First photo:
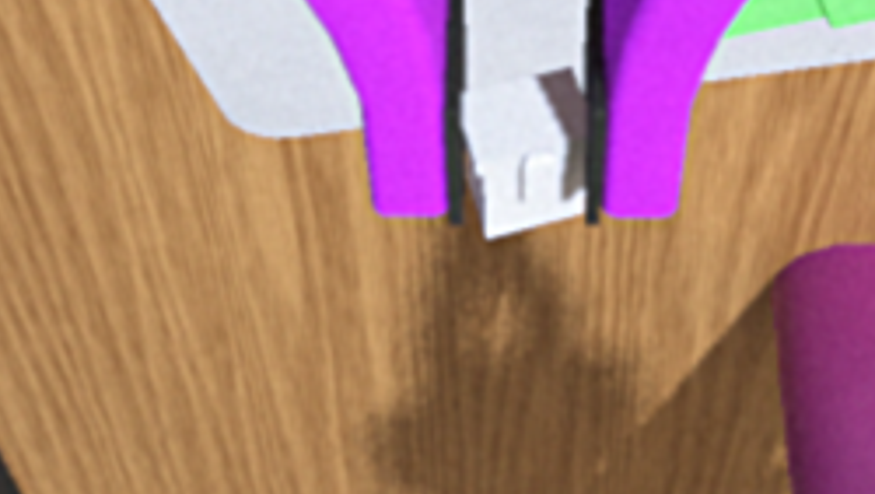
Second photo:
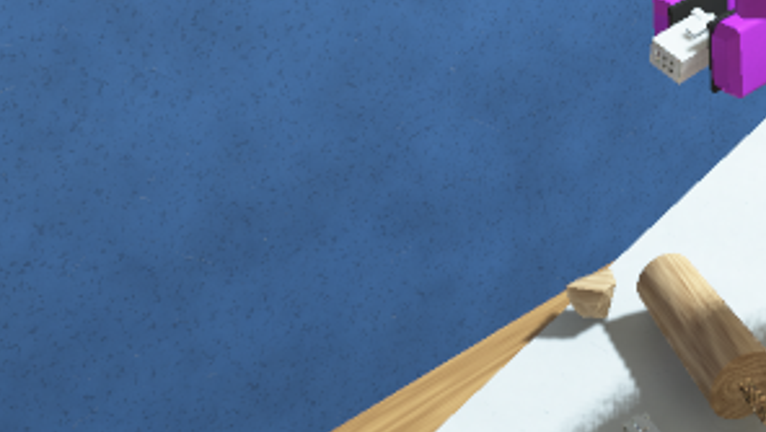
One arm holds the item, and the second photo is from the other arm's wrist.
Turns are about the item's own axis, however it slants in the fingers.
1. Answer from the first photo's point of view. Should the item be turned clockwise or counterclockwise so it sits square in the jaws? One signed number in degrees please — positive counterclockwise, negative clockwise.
-17
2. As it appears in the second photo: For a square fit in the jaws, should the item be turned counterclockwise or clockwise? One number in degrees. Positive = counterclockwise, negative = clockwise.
17
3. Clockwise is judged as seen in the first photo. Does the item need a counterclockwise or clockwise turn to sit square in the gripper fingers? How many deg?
17° clockwise
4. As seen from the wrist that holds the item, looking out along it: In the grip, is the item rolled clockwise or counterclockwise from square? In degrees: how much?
17° counterclockwise
